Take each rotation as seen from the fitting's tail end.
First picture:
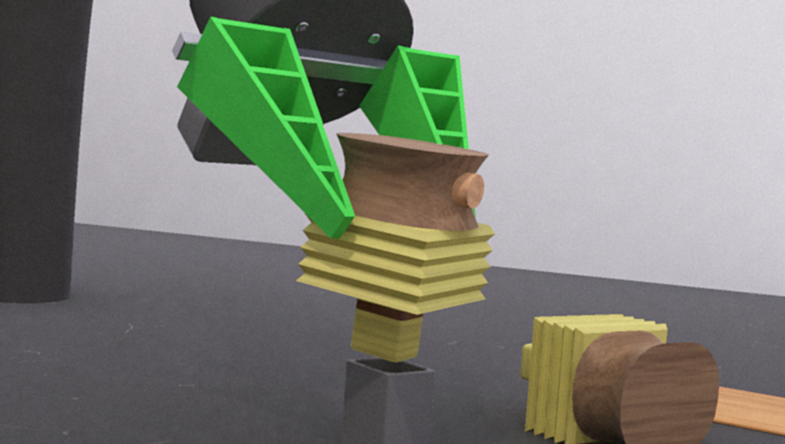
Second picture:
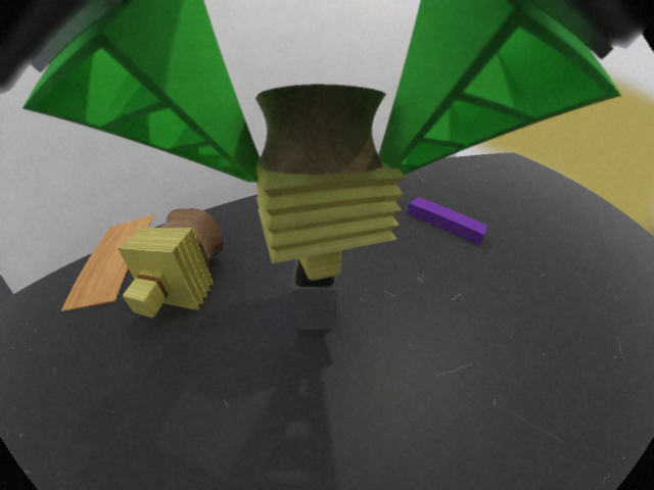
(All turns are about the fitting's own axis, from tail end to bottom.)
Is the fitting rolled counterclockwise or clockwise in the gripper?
counterclockwise
